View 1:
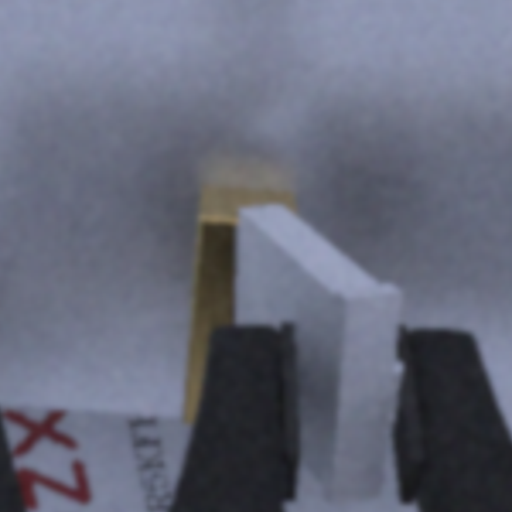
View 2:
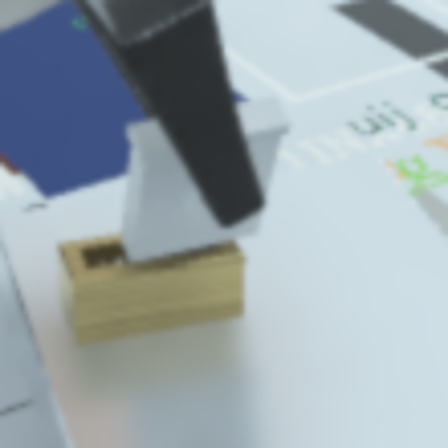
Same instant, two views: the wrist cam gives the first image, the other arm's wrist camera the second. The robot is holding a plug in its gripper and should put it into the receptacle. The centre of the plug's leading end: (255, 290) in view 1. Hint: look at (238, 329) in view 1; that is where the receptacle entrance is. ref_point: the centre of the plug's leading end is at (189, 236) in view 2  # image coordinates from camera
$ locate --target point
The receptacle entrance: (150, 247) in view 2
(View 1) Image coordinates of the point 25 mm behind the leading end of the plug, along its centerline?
(357, 395)
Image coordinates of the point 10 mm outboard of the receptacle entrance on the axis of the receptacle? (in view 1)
(238, 368)
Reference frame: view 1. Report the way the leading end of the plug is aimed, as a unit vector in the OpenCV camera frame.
[-0.37, -0.38, 0.85]
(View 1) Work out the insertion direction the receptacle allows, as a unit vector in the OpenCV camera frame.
[0.00, -0.38, 0.93]
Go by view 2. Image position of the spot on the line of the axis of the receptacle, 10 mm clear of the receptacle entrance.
(149, 191)
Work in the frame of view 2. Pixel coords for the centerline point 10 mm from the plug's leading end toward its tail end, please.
(196, 196)
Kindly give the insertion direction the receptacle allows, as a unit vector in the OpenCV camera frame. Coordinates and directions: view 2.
[0.02, 0.89, 0.46]
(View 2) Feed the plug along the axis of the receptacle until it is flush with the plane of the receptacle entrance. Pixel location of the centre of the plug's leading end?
(189, 246)
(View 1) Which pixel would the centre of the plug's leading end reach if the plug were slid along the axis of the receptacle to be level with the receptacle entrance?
(255, 284)
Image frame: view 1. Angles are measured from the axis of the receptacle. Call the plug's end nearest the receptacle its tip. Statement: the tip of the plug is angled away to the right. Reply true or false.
false
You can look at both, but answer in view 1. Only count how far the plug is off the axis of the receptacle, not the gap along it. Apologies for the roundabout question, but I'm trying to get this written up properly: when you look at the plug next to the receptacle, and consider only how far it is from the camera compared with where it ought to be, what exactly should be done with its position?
Move it farther from the camera
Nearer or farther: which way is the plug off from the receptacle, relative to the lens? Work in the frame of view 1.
Nearer
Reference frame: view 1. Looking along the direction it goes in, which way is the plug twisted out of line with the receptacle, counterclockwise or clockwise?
It's twisted 3.8° counterclockwise out of line.
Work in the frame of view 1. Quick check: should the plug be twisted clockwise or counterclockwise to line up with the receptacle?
clockwise
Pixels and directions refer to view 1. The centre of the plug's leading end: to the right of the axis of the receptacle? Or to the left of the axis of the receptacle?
right
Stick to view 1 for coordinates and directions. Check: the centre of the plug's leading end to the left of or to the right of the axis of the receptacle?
right
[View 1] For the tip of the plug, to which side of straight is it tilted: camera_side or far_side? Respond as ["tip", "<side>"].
["tip", "camera_side"]
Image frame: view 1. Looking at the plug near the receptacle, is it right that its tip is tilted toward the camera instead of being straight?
Yes
